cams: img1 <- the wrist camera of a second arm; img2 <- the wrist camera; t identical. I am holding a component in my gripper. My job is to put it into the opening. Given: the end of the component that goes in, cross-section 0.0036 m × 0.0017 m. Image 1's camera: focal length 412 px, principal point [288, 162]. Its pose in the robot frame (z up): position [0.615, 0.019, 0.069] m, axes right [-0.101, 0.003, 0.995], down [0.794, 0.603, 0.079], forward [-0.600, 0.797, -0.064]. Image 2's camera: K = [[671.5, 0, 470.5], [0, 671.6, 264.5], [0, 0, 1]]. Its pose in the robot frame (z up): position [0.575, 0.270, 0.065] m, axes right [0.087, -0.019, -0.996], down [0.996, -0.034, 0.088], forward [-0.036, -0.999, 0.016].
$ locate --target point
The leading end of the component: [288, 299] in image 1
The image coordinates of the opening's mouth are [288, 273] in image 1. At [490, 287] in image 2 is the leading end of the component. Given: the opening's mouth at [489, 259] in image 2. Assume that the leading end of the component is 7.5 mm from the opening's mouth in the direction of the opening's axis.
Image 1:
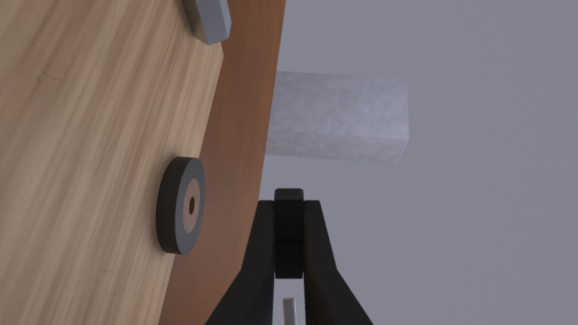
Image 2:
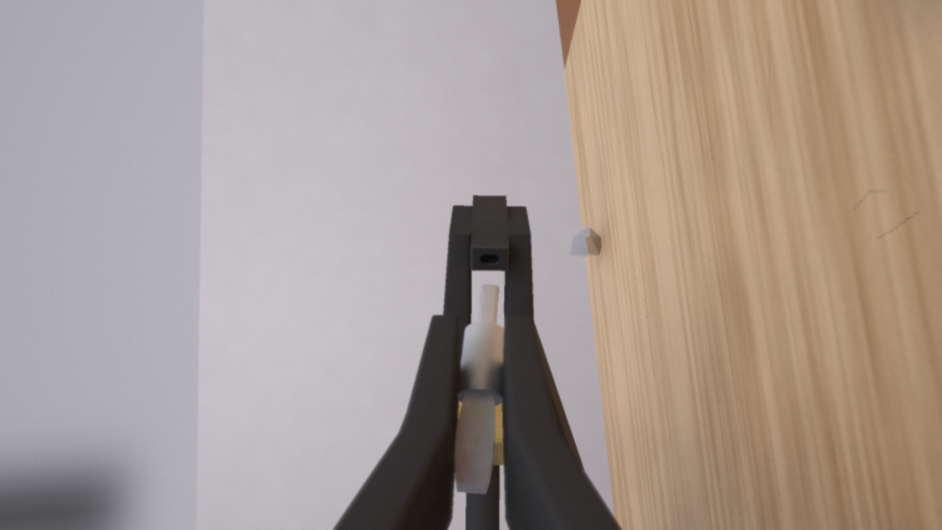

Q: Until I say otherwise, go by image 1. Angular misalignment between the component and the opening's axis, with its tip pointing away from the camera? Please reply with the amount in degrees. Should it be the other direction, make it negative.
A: 15
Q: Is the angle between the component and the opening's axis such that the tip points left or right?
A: Left
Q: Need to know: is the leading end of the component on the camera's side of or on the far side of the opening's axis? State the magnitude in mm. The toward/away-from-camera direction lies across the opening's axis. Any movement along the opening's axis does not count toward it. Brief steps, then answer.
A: Image 1: tip at [288, 299], opening at [288, 273]
Image 2: tip at [490, 287], opening at [489, 259]
Let g be the gap along the axis, d the offset away from image 1's camera, and s the offset to the right in image 1
s ≈ -0.1 mm
In image 1 it looks 7.3 mm out along the axis: 0.81 g - 0.59 d = 7.3
In image 2 it looks 5.5 mm out along the axis: 0.49 g - 0.87 d - 0.02 s = 5.5
Solving: g = 7.5 mm, d = -2.1 mm
Final answer: 2.1 mm to the camera's side
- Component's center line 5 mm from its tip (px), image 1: [289, 315]
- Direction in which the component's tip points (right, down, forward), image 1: [-0.07, -0.99, -0.10]
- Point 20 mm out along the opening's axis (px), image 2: [490, 314]
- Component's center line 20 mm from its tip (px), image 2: [482, 370]
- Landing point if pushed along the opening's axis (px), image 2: [489, 267]
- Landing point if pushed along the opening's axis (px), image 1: [288, 277]
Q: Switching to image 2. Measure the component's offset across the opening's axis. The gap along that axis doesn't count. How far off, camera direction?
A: 2.0 mm too far from the camera.
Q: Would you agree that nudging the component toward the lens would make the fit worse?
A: No
